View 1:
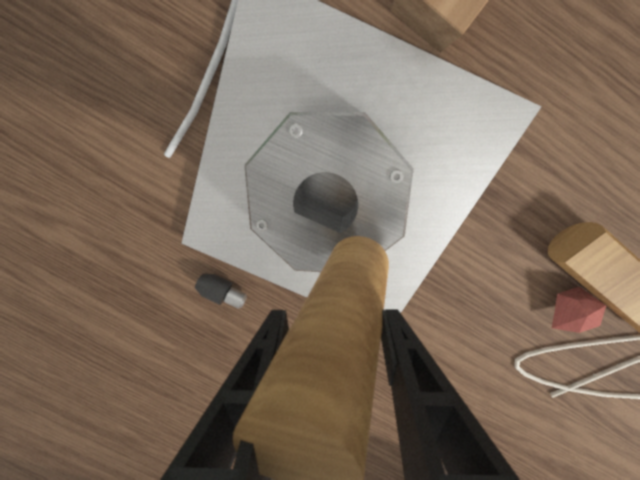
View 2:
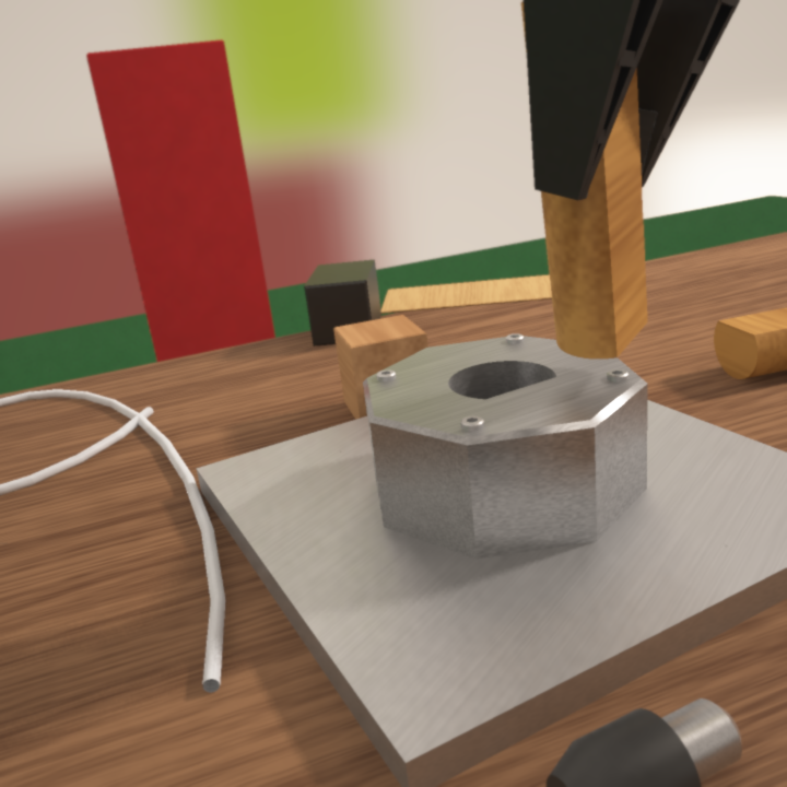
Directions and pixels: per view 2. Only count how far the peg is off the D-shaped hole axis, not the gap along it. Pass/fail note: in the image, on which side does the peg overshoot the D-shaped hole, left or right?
Right
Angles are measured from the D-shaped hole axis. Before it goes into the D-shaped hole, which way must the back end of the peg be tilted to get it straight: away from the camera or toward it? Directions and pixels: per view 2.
The back end must be tilted 8° away from the camera.
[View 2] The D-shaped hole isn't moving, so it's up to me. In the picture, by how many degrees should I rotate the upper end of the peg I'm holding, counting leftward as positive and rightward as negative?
-3°
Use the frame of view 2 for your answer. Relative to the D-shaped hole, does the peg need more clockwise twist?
Yes.
